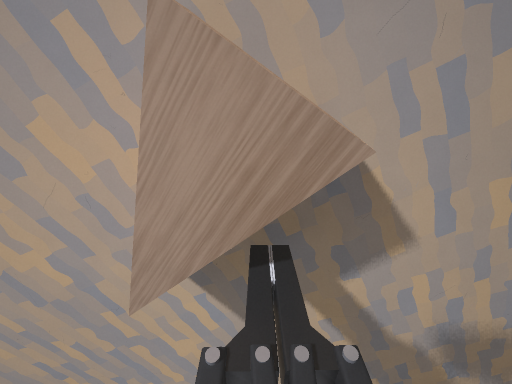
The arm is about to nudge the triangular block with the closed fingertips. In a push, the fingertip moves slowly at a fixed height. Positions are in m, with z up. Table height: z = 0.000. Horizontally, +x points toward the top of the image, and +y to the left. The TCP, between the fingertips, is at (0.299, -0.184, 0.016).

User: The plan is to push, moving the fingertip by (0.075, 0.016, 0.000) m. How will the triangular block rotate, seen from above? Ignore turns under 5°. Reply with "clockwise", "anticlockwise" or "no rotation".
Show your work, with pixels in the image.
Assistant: The push goes from (269, 257) to (229, 102).
In the image, it goes mostly up.
The center of mass is at (217, 166). Projected to the push's height, it's at (218, 162).
The push's line passes right of the center of mass.
Pushing up, right of the center of mass, turns it counterclockwise.
Answer: anticlockwise

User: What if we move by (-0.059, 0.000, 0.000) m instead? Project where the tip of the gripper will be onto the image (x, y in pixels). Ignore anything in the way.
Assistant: (266, 326)

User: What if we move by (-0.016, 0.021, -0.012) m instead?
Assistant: (230, 262)
